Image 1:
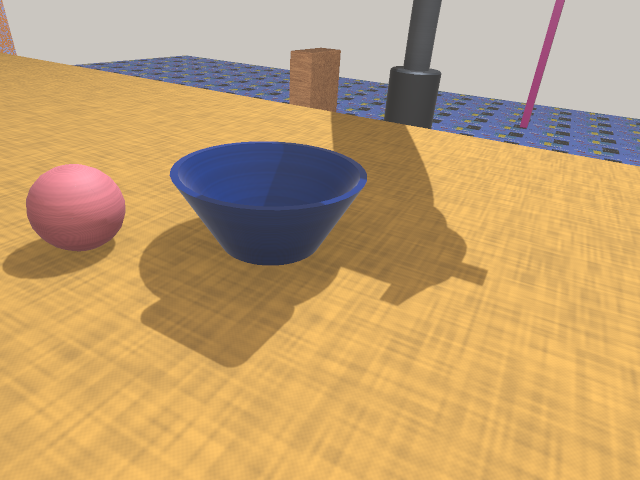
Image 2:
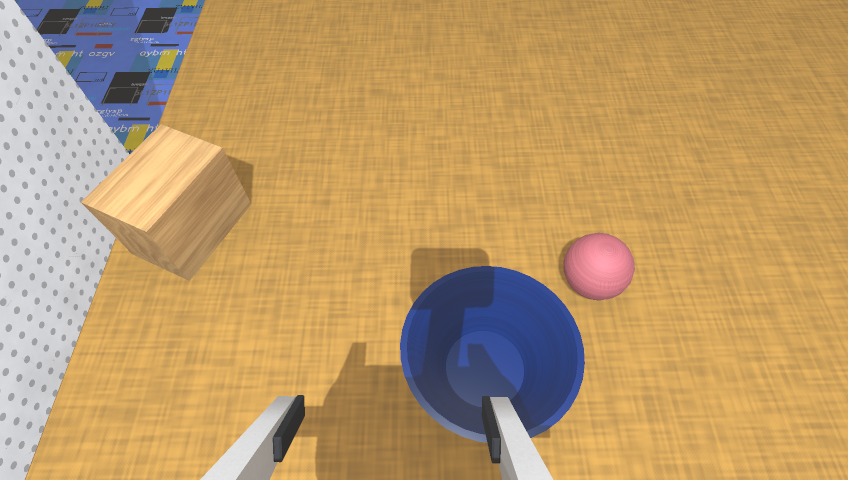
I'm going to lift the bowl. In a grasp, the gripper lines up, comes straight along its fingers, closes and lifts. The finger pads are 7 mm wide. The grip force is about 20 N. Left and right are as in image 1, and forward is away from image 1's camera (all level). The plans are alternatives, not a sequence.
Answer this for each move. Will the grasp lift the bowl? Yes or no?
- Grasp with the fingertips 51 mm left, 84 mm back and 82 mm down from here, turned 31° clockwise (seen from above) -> No
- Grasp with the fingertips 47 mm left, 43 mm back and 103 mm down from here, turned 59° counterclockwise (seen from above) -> No
